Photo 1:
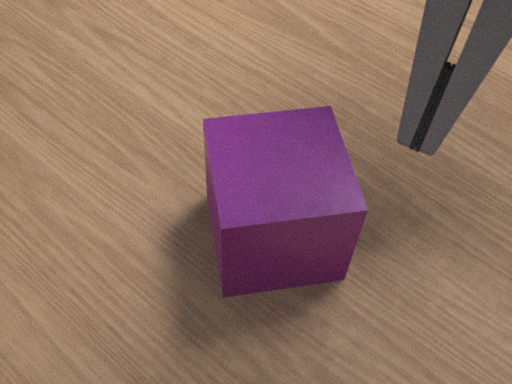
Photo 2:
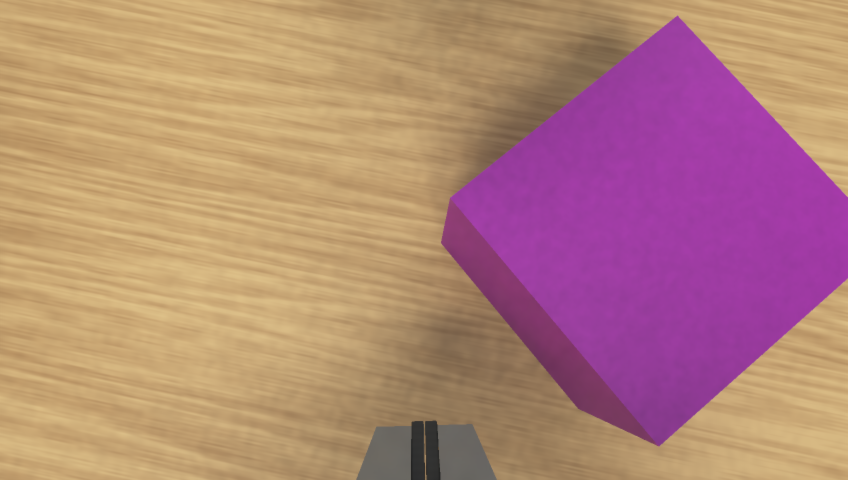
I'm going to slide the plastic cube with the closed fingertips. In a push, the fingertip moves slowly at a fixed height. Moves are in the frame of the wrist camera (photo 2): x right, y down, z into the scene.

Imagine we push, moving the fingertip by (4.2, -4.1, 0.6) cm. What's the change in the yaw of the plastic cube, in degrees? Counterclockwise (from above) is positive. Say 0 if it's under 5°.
0

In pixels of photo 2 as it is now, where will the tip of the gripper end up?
(661, 219)

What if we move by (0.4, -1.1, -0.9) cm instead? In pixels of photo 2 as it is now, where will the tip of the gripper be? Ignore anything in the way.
(449, 407)

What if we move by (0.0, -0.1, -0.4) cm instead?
(423, 464)

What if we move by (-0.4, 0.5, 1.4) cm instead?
(405, 459)
